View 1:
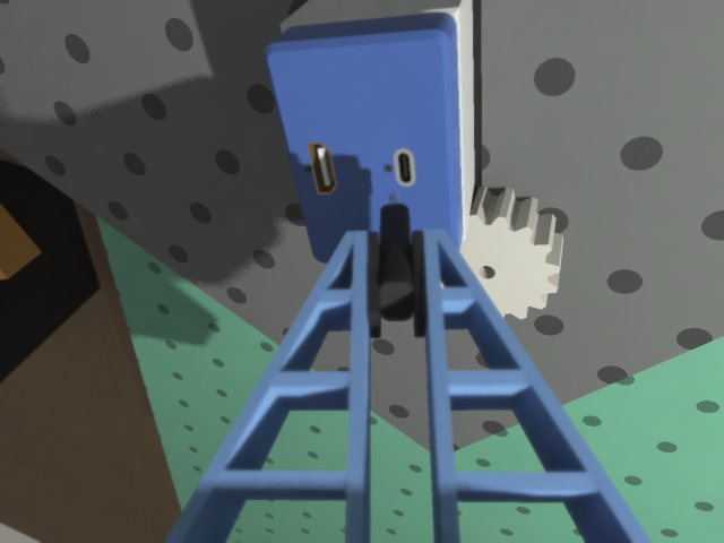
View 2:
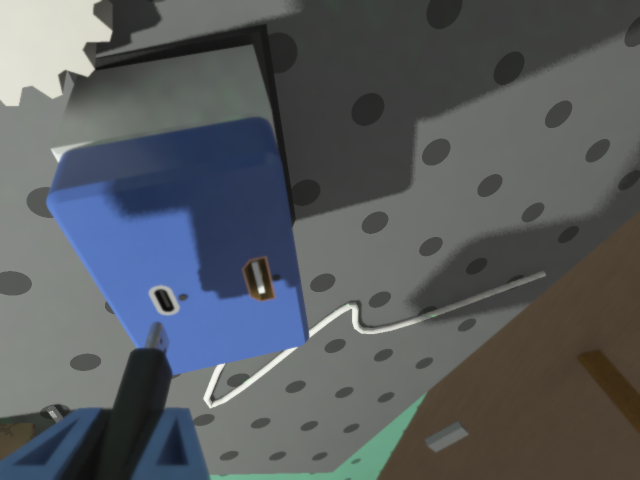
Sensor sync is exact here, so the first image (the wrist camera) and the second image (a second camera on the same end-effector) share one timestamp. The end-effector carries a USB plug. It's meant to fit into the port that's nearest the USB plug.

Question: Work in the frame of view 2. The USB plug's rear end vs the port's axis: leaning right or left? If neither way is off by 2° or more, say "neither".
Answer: Left
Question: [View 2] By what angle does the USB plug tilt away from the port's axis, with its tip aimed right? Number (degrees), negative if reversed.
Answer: 11.2
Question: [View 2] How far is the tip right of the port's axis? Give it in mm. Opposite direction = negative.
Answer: -0.6
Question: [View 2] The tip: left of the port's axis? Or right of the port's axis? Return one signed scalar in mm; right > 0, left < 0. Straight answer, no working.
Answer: -0.6
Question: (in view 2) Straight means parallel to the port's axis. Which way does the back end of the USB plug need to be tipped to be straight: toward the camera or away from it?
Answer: The back end needs to be tipped toward the camera.
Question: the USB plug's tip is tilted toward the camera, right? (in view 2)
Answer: yes
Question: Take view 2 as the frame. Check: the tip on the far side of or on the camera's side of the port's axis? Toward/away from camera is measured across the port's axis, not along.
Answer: Camera's side
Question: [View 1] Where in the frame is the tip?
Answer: [394, 206]
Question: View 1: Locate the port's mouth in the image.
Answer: [404, 168]
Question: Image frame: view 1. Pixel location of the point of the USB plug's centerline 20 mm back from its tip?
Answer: [395, 255]
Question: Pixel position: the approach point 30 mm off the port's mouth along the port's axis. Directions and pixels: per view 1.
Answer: [380, 234]
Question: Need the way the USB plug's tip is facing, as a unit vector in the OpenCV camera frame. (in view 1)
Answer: [0.04, -0.62, 0.78]
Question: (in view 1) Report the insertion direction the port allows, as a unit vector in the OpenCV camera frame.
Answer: [0.24, -0.63, 0.74]
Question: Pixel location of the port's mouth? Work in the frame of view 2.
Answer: [164, 300]
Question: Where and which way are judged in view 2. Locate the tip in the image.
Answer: [160, 332]
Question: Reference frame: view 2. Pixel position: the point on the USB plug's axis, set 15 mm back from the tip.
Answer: [142, 399]
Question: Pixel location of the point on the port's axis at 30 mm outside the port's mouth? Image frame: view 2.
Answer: [160, 421]
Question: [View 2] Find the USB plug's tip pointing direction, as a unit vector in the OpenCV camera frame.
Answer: [0.00, -0.70, 0.72]
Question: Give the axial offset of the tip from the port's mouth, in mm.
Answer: 12.2
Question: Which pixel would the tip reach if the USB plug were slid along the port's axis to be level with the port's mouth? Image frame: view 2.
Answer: [162, 289]
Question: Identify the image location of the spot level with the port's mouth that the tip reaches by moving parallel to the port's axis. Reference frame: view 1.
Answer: [403, 181]
